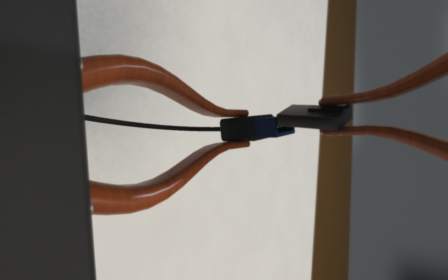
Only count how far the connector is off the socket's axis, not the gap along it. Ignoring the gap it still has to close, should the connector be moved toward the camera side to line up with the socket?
No
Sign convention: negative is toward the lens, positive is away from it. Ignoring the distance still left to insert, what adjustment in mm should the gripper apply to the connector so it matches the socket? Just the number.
6.2
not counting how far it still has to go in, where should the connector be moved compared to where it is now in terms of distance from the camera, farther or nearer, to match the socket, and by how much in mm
farther, 6.2 mm
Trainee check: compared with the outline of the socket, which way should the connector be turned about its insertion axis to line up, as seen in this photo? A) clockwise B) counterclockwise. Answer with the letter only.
A
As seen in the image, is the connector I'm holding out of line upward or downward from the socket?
upward
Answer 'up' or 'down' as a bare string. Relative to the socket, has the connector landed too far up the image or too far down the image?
up
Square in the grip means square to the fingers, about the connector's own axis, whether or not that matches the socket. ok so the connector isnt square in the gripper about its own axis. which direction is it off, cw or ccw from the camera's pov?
ccw
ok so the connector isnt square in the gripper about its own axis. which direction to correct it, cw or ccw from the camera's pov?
cw
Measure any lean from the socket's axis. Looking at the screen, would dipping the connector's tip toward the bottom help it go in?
Yes
